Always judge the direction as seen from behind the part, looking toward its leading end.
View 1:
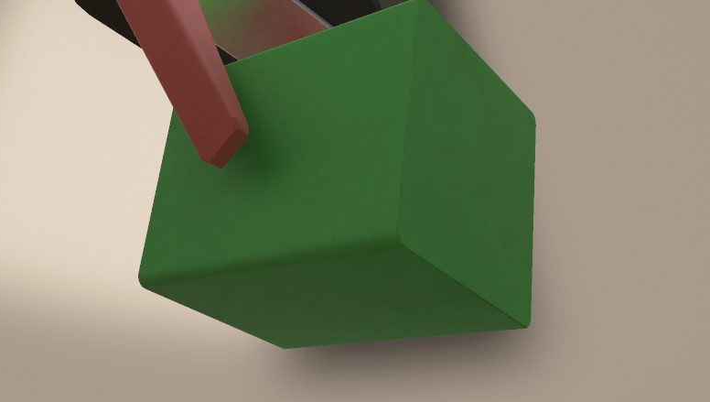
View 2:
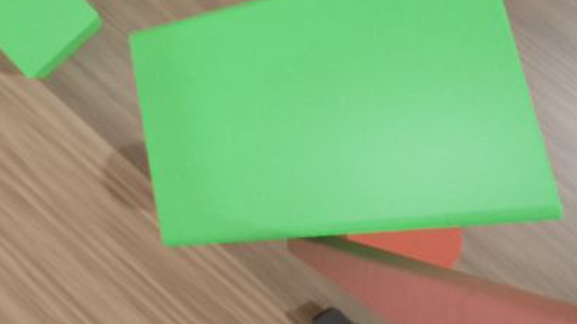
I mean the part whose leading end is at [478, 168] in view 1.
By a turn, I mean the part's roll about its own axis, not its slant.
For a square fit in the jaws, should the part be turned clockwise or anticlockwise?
Anticlockwise
